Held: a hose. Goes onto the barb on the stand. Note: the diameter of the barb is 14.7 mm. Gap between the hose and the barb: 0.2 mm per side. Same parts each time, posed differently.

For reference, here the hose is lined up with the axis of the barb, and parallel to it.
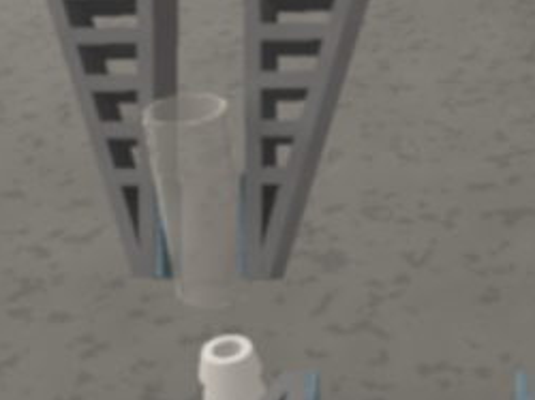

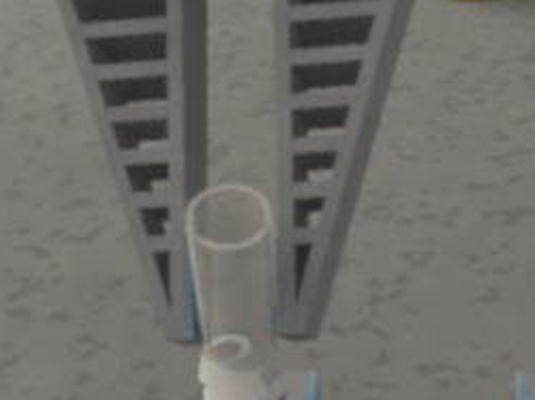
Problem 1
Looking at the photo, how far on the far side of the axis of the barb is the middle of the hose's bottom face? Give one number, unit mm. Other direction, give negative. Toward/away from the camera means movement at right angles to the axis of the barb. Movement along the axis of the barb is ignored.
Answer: -3
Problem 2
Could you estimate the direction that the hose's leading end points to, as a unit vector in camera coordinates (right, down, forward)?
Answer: [-0.07, 0.61, 0.79]
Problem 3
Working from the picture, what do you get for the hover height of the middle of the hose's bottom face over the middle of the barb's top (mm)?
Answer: 3 mm

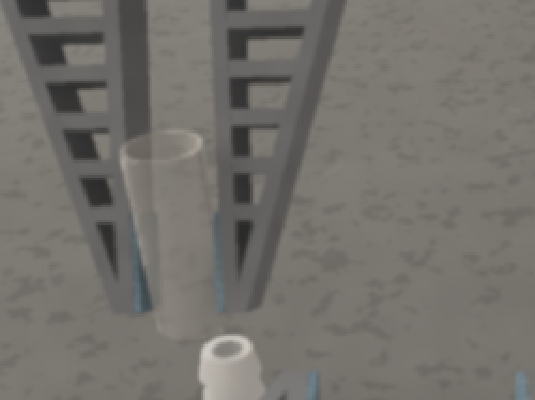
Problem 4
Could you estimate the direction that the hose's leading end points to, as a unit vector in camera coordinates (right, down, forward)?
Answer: [0.05, 0.85, 0.53]
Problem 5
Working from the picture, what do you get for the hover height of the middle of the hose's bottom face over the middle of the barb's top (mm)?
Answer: 9 mm

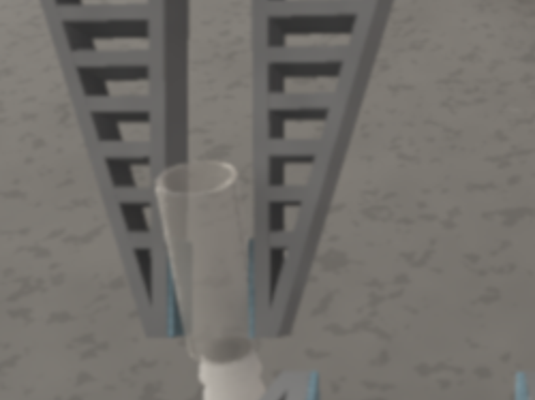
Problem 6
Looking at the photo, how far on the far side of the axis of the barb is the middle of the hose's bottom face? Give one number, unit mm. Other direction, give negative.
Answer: 0
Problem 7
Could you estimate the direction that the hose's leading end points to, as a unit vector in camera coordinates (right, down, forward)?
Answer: [0.05, 0.85, 0.53]
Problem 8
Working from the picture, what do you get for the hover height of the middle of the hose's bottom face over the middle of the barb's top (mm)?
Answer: 1 mm

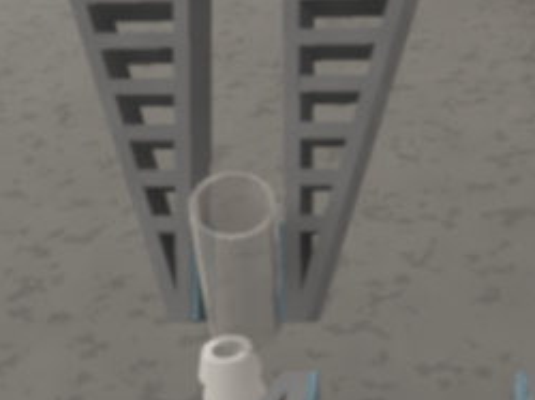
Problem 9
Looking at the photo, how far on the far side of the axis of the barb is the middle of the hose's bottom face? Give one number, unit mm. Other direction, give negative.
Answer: 0
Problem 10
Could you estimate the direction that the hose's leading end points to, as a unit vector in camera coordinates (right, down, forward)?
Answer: [-0.07, 0.55, 0.83]
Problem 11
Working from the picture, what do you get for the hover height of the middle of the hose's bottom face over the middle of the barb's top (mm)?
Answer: 6 mm

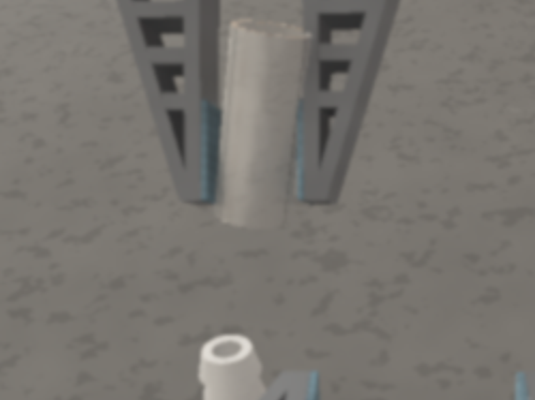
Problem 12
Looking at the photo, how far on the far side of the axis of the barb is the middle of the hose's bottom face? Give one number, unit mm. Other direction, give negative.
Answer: 10
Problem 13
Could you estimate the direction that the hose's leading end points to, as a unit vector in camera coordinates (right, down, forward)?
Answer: [-0.15, 0.91, 0.37]
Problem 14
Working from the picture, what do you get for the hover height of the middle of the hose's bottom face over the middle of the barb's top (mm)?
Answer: 28 mm

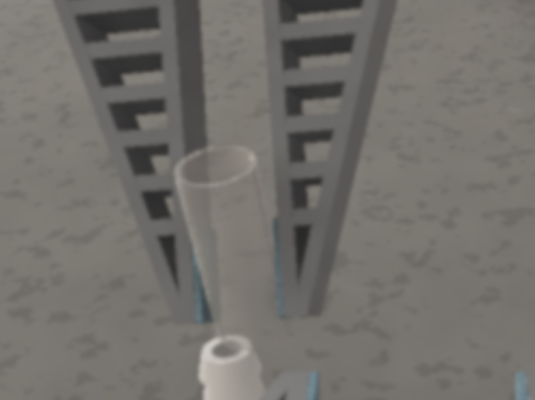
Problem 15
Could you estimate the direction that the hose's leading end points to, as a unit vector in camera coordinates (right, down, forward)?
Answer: [0.09, 0.80, 0.60]
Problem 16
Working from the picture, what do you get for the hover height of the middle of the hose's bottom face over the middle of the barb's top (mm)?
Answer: 6 mm
